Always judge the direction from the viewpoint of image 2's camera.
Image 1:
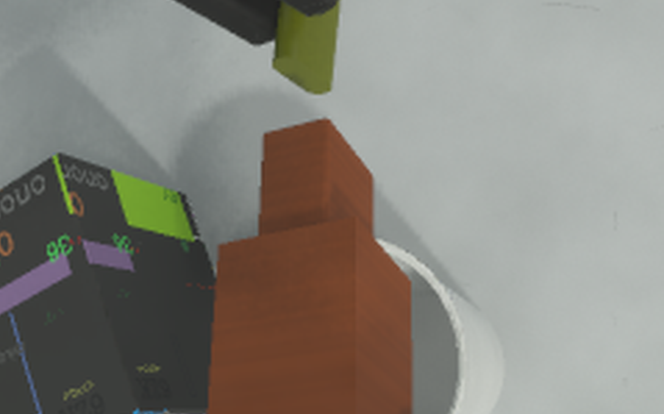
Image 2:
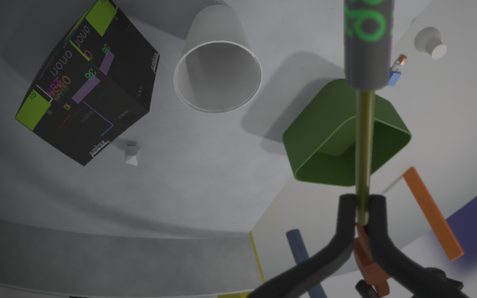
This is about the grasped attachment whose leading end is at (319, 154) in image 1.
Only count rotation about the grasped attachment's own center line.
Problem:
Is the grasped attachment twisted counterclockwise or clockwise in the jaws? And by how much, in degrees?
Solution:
clockwise, 25°

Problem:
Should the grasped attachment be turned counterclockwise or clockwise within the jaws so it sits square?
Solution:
counterclockwise
